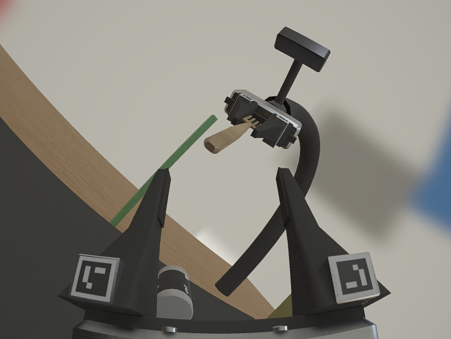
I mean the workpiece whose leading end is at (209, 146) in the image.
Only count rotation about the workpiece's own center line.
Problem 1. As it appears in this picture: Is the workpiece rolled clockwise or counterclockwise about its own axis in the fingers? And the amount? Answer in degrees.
Clockwise, 10°
